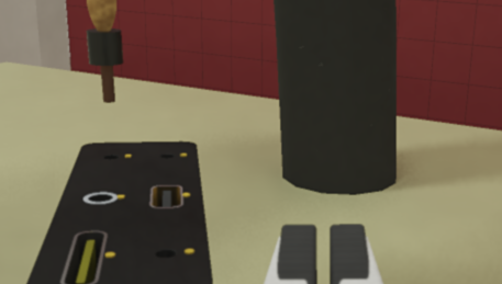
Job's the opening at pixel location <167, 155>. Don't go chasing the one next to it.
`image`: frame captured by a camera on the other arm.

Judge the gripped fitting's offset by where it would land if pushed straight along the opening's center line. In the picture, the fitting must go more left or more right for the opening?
More right
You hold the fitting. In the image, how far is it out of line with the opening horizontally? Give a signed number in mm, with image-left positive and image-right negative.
+17.8 mm
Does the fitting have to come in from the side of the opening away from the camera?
Yes
